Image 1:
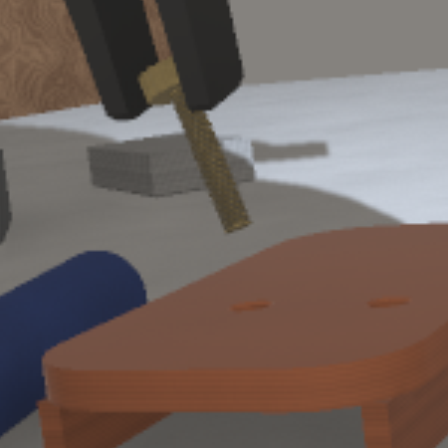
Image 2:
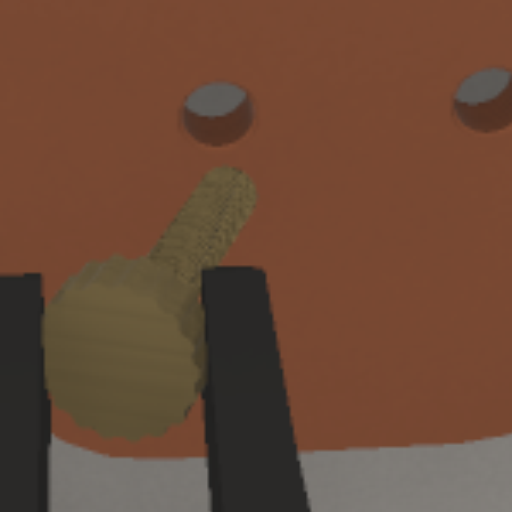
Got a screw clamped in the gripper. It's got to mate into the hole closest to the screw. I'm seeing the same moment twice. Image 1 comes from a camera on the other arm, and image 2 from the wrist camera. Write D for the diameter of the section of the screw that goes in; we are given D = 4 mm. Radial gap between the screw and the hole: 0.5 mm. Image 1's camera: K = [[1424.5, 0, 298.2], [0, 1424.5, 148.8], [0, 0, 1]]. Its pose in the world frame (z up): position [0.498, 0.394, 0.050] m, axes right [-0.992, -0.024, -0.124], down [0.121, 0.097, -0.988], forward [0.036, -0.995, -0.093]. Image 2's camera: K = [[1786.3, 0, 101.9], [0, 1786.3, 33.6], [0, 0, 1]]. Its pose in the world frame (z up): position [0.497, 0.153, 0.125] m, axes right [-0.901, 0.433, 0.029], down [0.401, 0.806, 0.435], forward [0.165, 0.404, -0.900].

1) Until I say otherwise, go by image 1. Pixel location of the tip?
(238, 228)
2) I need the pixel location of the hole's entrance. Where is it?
(250, 306)
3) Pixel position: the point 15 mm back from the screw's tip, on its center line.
(195, 123)
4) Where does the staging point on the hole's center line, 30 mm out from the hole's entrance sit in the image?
(220, 76)
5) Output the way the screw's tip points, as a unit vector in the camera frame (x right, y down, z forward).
[0.38, 0.91, -0.17]
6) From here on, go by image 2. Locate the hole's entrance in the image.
(218, 117)
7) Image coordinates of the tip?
(229, 192)
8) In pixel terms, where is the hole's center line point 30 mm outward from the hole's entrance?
(265, 375)
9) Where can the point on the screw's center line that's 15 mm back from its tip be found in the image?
(160, 295)
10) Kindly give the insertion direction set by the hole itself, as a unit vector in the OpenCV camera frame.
[-0.03, -0.44, 0.90]
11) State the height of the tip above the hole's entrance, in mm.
10.3
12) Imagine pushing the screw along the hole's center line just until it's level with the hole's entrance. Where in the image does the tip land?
(215, 117)
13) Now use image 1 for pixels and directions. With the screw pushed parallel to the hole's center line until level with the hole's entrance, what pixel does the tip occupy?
(248, 306)
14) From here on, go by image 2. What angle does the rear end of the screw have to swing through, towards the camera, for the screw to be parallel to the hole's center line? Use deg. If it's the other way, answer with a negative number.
-10
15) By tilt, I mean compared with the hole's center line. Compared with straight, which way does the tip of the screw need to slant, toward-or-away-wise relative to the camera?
Toward the camera
